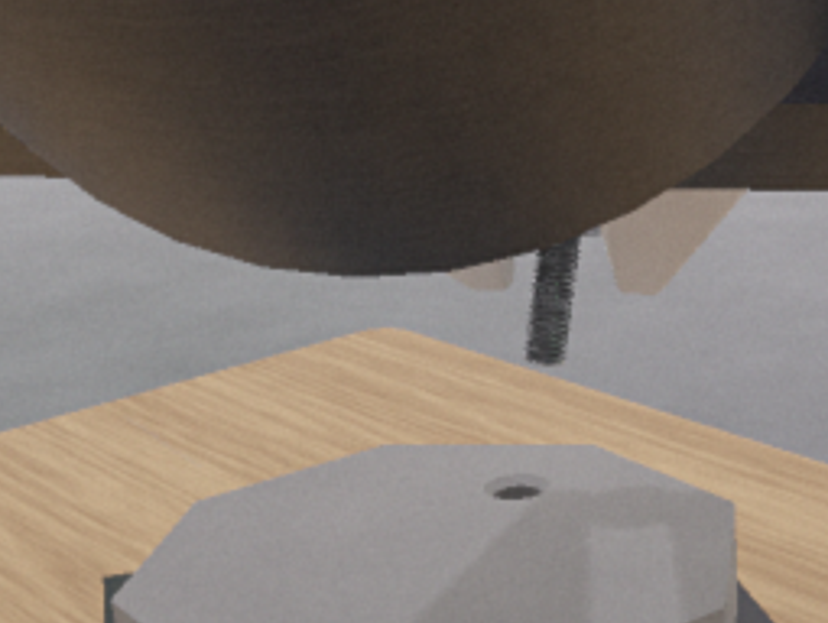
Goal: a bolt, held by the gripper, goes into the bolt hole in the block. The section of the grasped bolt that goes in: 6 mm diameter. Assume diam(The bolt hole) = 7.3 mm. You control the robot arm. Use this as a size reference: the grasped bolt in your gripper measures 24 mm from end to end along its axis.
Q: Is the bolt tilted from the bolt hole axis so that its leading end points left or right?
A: Left
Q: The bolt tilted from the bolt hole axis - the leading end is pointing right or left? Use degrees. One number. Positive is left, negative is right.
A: 11
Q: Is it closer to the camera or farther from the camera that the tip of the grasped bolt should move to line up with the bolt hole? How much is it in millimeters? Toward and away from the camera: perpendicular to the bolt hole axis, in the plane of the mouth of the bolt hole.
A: Farther, 14.6 mm
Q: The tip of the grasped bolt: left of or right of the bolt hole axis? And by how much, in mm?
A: Right, 5.0 mm
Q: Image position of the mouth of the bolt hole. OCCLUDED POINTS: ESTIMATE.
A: [516, 486]
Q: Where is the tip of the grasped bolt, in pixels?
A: [543, 360]
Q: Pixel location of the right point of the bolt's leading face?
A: [565, 362]
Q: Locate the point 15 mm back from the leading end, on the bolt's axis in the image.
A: [558, 249]
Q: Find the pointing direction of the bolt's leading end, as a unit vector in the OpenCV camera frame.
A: [-0.13, 0.90, 0.41]
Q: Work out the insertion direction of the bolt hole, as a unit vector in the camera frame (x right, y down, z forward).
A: [0.05, 0.90, 0.43]
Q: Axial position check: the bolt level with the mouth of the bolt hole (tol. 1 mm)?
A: No
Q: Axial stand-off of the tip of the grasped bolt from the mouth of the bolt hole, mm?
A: 23.9 mm
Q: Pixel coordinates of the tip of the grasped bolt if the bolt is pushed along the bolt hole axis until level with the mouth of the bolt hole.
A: [553, 523]
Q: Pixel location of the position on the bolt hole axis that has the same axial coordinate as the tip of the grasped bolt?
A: [505, 330]
